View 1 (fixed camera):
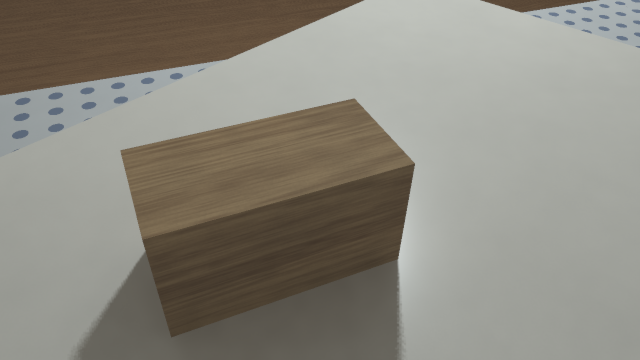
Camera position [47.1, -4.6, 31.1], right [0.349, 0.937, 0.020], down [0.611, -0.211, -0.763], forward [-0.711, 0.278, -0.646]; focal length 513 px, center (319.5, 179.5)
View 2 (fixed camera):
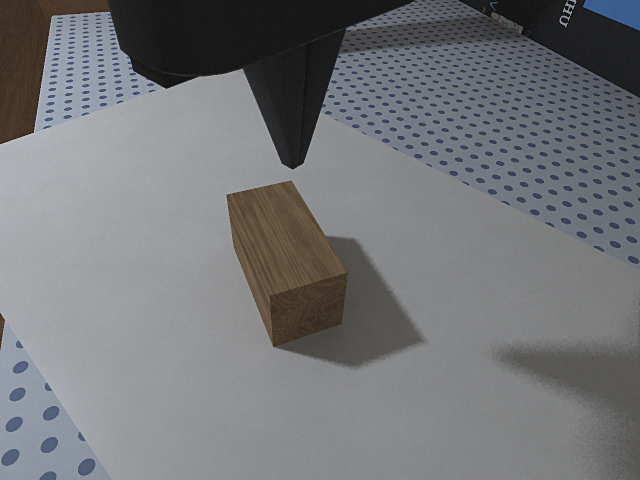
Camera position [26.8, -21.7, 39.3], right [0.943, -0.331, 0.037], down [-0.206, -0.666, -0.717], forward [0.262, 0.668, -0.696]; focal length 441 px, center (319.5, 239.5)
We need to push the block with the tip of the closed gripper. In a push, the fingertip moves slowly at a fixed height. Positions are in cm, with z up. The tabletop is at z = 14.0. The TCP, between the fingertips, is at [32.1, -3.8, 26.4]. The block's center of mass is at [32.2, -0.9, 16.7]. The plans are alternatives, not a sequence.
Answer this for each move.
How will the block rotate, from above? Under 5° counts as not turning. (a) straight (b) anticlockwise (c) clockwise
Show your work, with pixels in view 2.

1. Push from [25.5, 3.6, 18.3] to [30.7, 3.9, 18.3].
Center of mass: [282, 258]
Path: [173, 218] to [245, 202]
Looking along the push, its line passes 4.9 cm left of the center of mass.
Pushing on the left turns it clockwise.
Answer: c

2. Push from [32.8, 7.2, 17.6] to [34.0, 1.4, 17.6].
Center of mass: [282, 258]
Path: [261, 179] to [297, 221]
Looking along the push, its line passes 2.3 cm left of the center of mass.
Pushing on the left turns it clockwise.
Answer: c

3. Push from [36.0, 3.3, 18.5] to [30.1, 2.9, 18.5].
Center of mass: [282, 258]
Path: [315, 192] to [239, 209]
Looking along the push, its line passes 4.0 cm right of the center of mass.
Pushing on the right turns it counterclockwise.
Answer: b

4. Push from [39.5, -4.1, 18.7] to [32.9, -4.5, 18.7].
Center of mass: [282, 258]
Path: [399, 246] to [308, 272]
Looking along the push, its line passes 3.6 cm left of the center of mass.
Pushing on the left turns it clockwise.
Answer: c

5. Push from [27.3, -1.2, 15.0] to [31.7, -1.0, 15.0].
Center of mass: [282, 258]
Path: [215, 292] to [276, 275]
The line of the push goes through the center of mass.
That leaves almost no lever to turn it.
Answer: a

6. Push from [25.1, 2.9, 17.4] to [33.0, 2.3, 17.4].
Center of mass: [282, 258]
Path: [171, 235] to [281, 219]
Looking along the push, its line passes 3.3 cm left of the center of mass.
Pushing on the left turns it clockwise.
Answer: c

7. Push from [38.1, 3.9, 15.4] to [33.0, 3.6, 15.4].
Center of mass: [282, 258]
Path: [334, 212] to [276, 227]
Looking along the push, its line passes 4.5 cm right of the center of mass.
Pushing on the right turns it counterclockwise.
Answer: b

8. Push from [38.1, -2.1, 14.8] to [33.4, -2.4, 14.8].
Center of mass: [282, 258]
Path: [363, 269] to [305, 286]
Looking along the push, its line passes 1.6 cm left of the center of mass.
Pushing on the left turns it clockwise.
Answer: c
